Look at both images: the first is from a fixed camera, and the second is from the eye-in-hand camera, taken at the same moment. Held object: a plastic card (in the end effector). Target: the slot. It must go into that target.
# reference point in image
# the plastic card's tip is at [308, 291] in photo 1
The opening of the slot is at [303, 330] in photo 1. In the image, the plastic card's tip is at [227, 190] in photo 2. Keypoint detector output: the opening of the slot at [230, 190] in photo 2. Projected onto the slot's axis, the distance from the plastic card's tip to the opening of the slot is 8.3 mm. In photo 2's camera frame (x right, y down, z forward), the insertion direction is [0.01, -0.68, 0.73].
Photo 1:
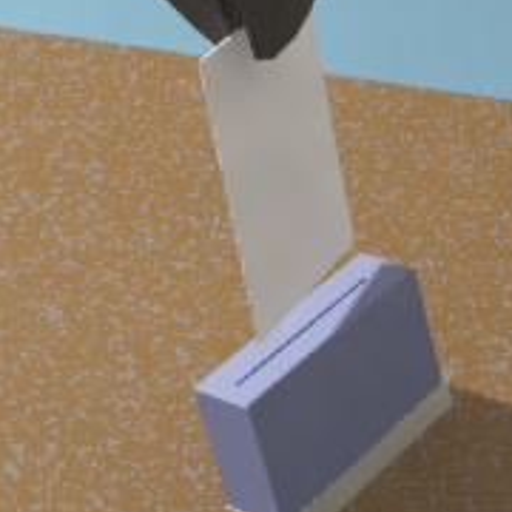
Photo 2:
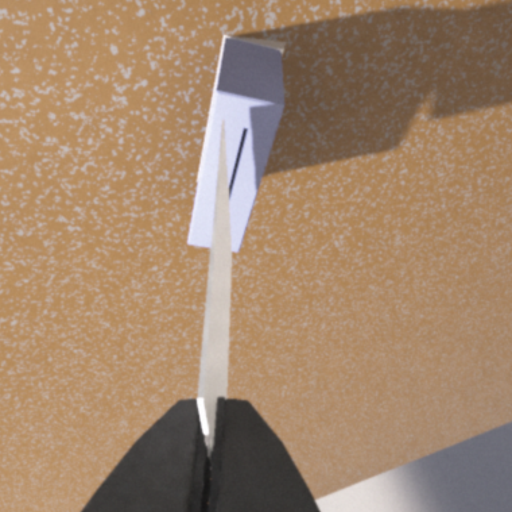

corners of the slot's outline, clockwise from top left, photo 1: [236, 383], [362, 279], [366, 280], [240, 384]
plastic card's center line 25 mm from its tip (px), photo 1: [293, 215]
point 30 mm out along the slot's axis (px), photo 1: [278, 241]
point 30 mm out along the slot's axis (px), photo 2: [224, 252]
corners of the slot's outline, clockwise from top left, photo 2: [243, 129], [247, 130], [219, 239], [216, 238]
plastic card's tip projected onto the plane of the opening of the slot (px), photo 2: [228, 175]
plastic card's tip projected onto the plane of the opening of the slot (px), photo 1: [314, 315]
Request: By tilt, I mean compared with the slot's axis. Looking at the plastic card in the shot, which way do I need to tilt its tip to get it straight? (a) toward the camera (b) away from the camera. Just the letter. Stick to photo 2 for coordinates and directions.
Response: a
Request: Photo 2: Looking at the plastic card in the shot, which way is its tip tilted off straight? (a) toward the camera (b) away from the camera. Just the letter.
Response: b
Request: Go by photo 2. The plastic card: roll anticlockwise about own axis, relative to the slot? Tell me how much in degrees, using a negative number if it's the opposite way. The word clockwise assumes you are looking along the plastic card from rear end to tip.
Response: 13
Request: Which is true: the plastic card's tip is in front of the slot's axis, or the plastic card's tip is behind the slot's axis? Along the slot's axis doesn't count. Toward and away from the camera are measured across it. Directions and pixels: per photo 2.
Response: in front
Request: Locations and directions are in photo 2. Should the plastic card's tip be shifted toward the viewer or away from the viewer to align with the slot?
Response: away
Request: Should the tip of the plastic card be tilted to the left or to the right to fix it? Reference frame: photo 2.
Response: The tip should be tilted to the right.
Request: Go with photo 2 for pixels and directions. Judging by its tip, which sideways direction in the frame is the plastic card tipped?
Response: Left
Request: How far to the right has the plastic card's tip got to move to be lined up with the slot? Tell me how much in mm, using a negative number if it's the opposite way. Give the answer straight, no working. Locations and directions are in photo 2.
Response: 0.9
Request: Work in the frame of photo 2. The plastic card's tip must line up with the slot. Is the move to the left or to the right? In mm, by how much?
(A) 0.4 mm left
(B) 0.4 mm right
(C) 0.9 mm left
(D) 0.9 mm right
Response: D
